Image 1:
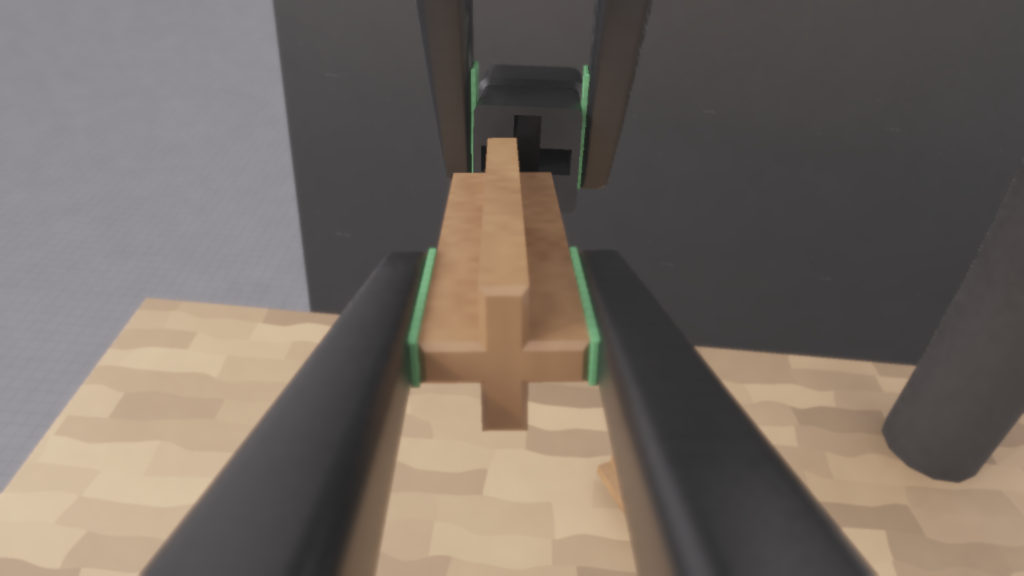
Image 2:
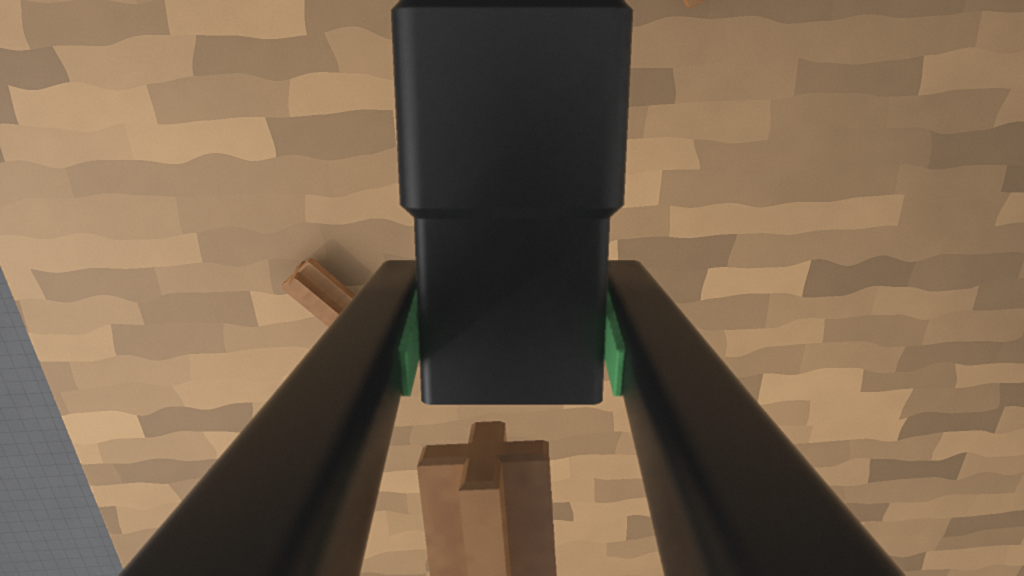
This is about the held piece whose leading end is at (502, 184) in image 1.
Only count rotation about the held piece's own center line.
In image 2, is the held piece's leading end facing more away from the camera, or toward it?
Toward
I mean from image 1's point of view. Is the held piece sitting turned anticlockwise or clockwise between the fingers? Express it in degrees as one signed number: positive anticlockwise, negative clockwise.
0
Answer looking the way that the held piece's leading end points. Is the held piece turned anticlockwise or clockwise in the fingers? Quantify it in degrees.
0 degrees
